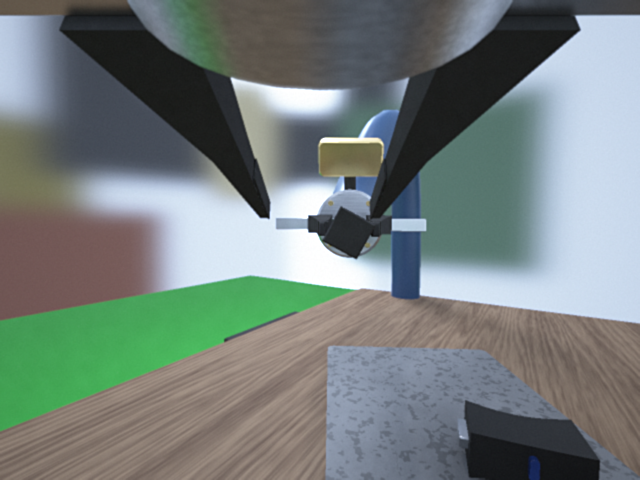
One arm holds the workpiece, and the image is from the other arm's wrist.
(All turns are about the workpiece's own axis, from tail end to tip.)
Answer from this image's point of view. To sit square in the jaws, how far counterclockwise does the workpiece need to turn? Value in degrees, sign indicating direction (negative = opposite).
28
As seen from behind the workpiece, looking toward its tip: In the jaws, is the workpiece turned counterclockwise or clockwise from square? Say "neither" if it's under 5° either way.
Counterclockwise
